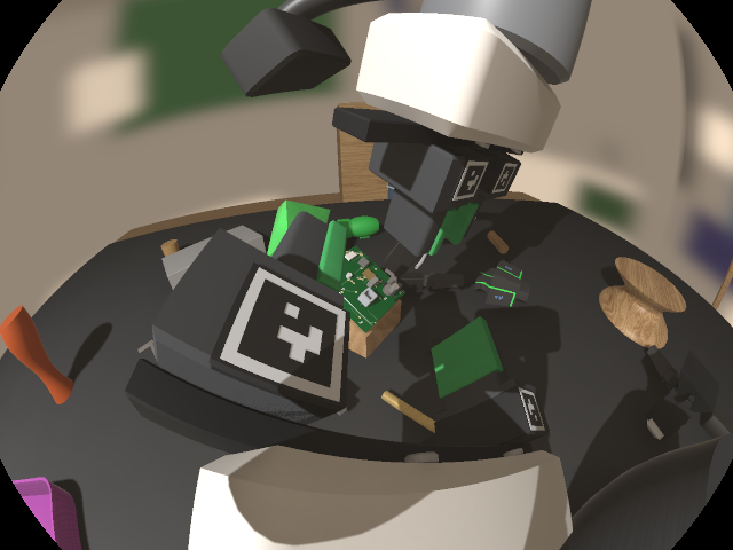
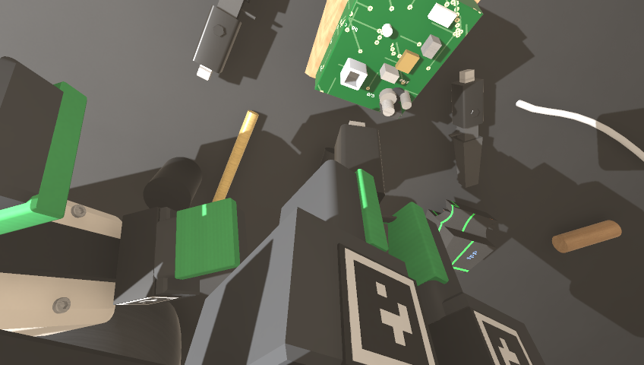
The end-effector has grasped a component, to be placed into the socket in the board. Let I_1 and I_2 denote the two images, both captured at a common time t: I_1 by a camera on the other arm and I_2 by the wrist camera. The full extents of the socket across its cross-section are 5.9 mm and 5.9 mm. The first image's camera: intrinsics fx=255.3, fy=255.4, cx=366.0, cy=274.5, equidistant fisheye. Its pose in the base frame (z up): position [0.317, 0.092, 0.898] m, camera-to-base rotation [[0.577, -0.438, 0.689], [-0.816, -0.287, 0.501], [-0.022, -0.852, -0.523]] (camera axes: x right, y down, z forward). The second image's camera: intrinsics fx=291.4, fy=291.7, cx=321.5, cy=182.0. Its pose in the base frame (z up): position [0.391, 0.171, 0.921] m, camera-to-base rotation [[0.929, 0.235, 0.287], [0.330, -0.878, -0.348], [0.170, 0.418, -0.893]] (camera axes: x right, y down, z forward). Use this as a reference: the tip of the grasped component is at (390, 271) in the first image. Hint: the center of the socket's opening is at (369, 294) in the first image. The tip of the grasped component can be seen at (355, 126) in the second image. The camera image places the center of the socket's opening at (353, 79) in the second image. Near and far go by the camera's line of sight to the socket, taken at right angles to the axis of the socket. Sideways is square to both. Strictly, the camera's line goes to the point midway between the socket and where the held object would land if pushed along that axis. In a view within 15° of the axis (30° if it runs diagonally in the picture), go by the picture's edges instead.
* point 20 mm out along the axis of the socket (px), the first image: (383, 276)
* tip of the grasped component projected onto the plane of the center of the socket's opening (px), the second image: (352, 81)

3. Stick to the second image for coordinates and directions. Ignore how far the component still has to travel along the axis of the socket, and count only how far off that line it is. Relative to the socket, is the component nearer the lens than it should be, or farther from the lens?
Farther

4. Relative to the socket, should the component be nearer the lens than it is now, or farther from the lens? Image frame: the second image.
Nearer
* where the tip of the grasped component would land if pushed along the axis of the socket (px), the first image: (370, 295)
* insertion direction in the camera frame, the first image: [-0.40, 0.58, 0.71]
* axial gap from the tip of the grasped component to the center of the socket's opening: 26.8 mm
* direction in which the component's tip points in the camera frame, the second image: [0.03, -0.83, 0.56]

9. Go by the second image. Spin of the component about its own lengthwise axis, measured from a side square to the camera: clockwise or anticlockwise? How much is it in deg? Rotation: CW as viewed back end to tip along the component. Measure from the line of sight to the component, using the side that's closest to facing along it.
clockwise, 16 deg
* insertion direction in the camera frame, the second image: [0.02, -0.81, 0.59]
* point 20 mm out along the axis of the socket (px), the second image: (355, 111)
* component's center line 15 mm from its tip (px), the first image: (403, 255)

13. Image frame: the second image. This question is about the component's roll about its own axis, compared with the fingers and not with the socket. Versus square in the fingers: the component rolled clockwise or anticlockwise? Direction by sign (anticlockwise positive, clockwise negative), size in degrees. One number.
27

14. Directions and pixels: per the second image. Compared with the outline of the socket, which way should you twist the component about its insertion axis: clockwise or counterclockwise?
Twist it clockwise.

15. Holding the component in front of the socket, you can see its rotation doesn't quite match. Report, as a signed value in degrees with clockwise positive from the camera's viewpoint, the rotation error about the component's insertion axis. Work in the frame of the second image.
-12 degrees

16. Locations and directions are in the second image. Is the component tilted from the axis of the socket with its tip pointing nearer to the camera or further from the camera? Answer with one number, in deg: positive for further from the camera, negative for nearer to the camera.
-2
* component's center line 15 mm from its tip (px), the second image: (356, 159)
